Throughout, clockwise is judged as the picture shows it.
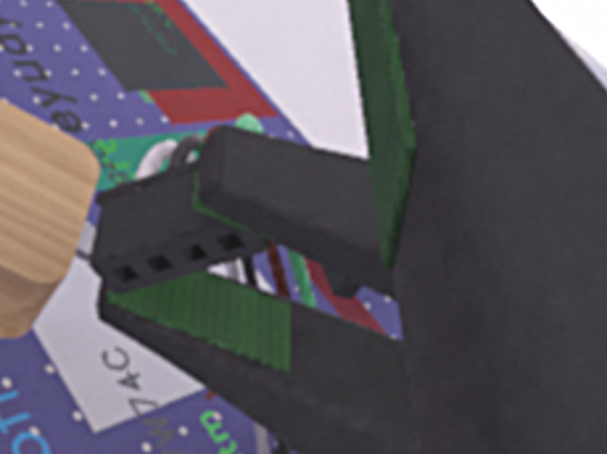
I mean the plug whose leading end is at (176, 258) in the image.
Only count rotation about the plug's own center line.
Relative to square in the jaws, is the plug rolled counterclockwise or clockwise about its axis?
clockwise
